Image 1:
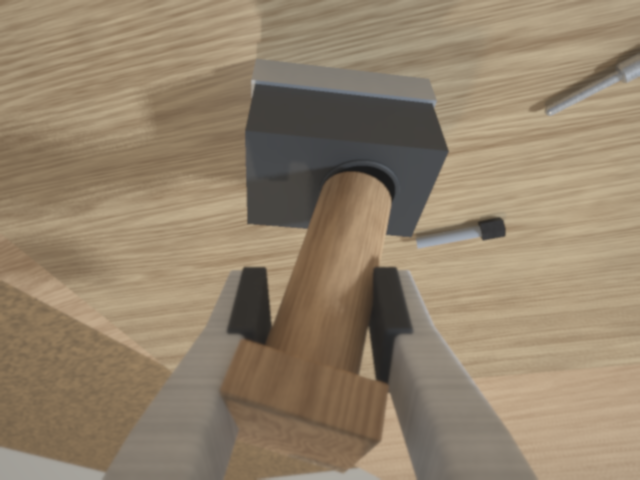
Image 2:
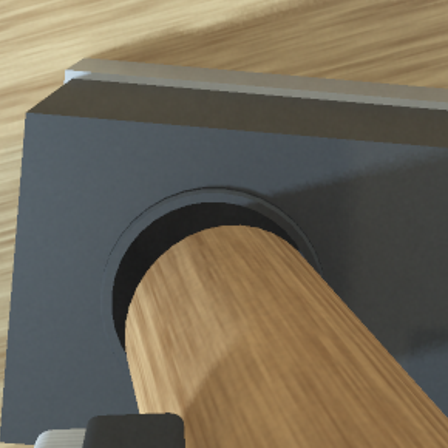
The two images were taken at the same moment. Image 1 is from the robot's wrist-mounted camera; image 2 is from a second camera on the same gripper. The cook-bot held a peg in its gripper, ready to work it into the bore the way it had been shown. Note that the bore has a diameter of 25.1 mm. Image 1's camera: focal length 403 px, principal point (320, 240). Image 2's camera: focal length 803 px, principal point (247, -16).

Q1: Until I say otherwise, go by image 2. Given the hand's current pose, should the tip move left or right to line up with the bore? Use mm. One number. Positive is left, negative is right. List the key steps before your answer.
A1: Tip at (223, 319), bore at (213, 302)
Gap along the axis ≈ 2.6 mm
Pushed straight in, it lands at (223, 309)
Its miss has a component of 10.6 px right
Scale that way ≈ 8.12 px/mm
Offset = 10.6 / 8.12 = 1.3 mm
Answer: +1.3

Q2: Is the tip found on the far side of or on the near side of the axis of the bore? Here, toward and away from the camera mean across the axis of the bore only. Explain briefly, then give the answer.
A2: Image 2: tip at (223, 319), bore at (213, 302)
Image 1: tip at (356, 197), bore at (359, 194)
Let g be the gap along the axis, d the offset away from image 2's camera, and s the offset to the right in image 2
s ≈ 1.3 mm
In image 2 it looks 1.8 mm out along the axis: 0.4 g + 0.92 d - 0.01 s = 1.8
In image 1 it looks 0.9 mm out along the axis: 0.68 g - 0.72 d - 0.16 s = 0.9
Solving: g = 2.5 mm, d = 0.9 mm
Answer: Far side

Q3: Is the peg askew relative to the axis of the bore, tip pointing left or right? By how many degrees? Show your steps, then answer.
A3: Tip at (223, 319)
20 mm back along its center line: (270, 409)
If it were straight, that would be at (220, 413)
The difference has a component of 49.9 px right
At about 10.47 px/mm, that's 49.9 / 10.47 = 4.8 mm
Its back end leans asin(4.8 / 20) = 14° that way, so its tip points left
Answer: Left, 14 degrees
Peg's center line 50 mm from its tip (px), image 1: (321, 322)
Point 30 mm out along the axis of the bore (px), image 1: (365, 262)
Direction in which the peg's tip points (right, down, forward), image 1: [0.24, -0.73, 0.65]
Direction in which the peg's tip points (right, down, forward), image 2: [-0.25, -0.03, 0.97]
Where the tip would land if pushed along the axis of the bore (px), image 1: (355, 191)

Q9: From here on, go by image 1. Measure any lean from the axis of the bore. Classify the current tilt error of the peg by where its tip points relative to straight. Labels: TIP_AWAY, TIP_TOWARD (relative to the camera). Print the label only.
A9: TIP_AWAY

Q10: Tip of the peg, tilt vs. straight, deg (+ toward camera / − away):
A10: -2°

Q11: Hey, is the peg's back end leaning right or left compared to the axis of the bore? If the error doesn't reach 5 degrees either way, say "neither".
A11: Left
